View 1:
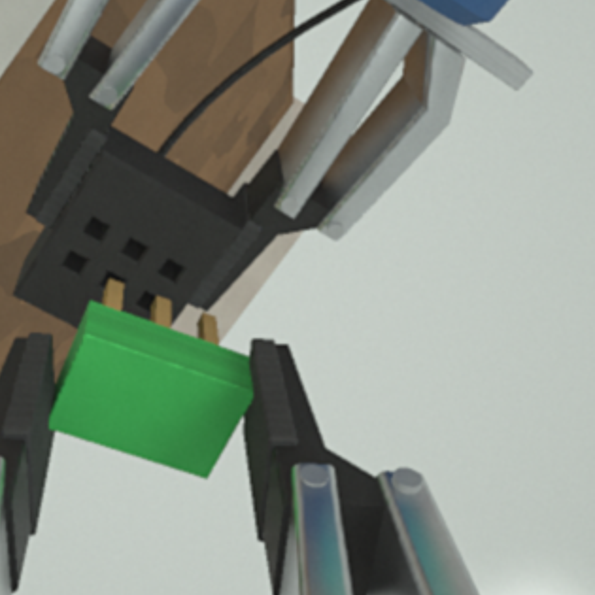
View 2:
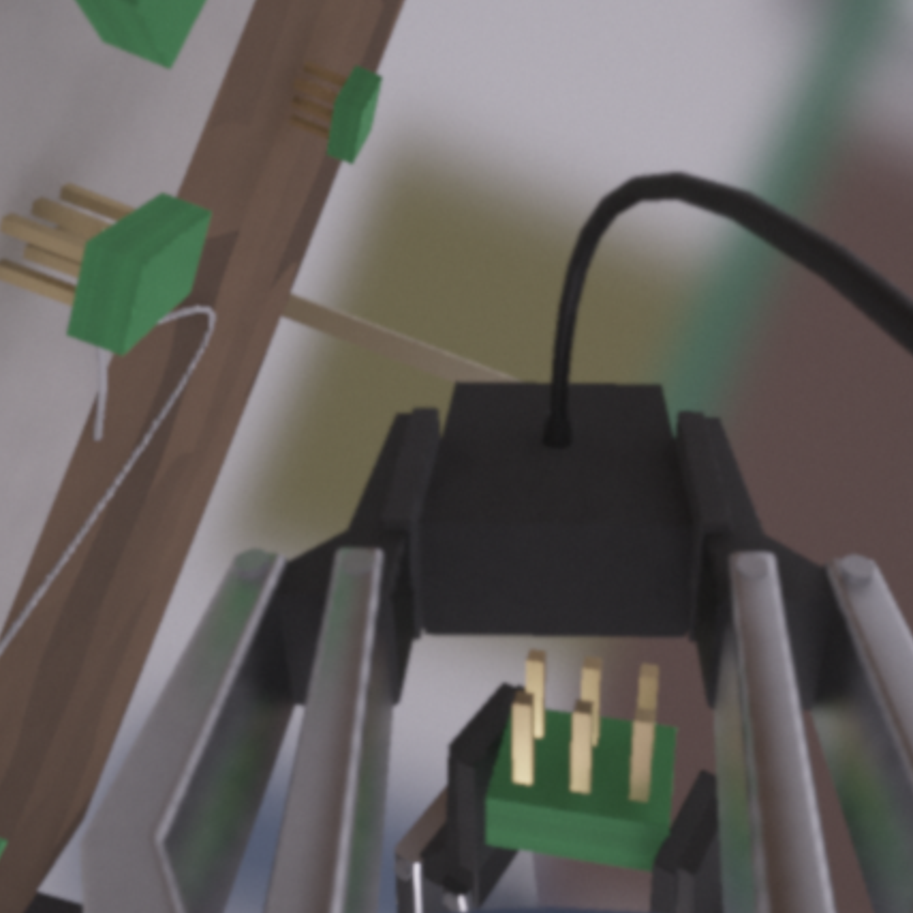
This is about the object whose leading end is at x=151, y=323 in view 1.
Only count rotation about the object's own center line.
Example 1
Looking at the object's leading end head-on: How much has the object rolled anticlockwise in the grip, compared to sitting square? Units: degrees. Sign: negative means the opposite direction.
21
